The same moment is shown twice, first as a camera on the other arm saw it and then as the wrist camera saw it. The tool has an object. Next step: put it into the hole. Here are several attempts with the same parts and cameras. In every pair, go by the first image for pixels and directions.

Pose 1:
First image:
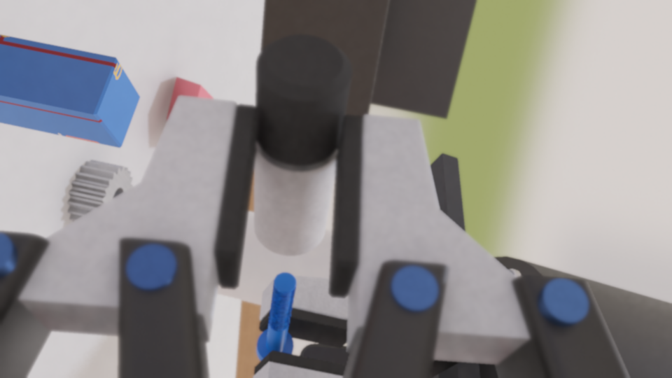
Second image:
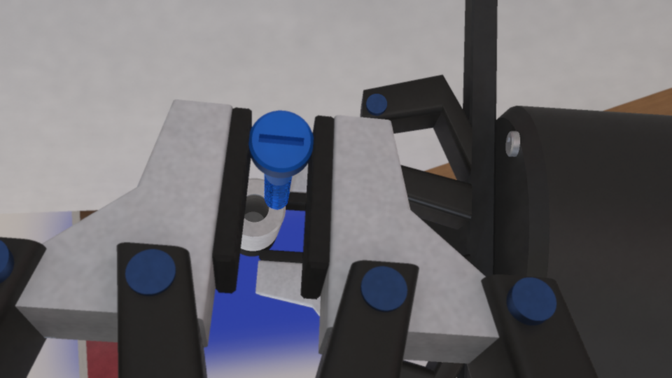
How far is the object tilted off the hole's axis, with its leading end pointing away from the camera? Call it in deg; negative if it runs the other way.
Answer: -2
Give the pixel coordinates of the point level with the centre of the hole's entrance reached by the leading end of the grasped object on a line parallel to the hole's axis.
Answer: (288, 244)
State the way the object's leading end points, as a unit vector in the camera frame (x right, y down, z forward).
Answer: [0.14, -0.58, -0.80]

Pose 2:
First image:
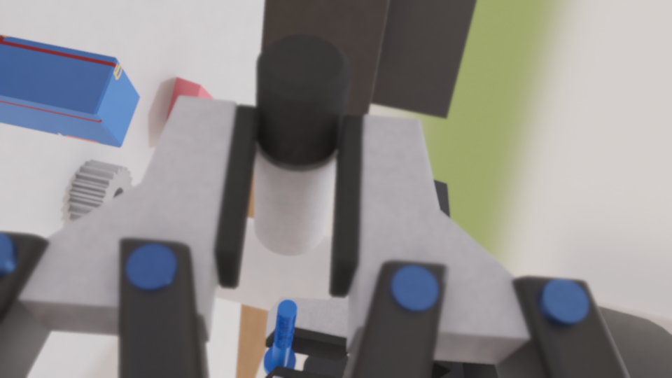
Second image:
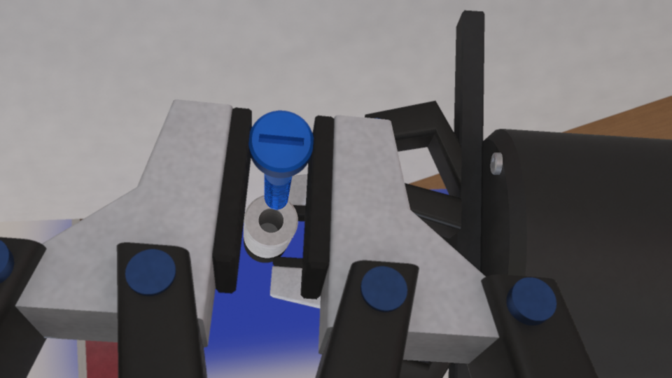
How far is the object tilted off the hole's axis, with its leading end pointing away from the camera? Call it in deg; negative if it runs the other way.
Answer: -2
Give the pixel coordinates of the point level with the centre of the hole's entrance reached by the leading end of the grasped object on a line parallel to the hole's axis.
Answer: (296, 225)
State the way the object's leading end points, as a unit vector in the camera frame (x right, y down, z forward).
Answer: [0.13, -0.58, -0.81]

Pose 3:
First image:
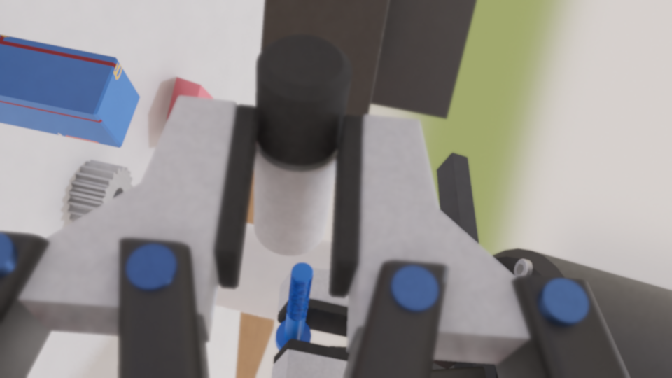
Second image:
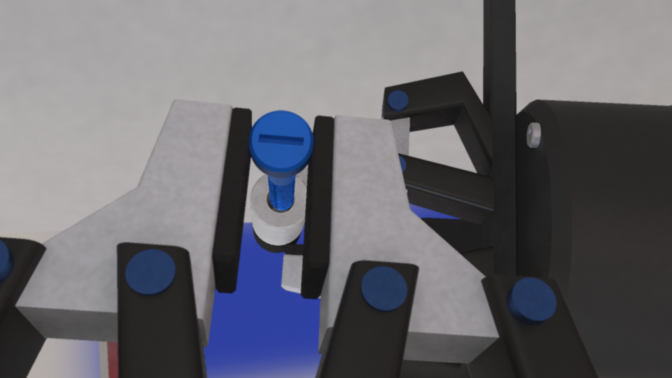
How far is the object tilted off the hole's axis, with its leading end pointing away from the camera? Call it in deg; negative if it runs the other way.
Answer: -2
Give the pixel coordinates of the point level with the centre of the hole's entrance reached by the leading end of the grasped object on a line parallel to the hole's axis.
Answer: (308, 228)
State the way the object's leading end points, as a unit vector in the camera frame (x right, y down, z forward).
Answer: [0.11, -0.58, -0.80]
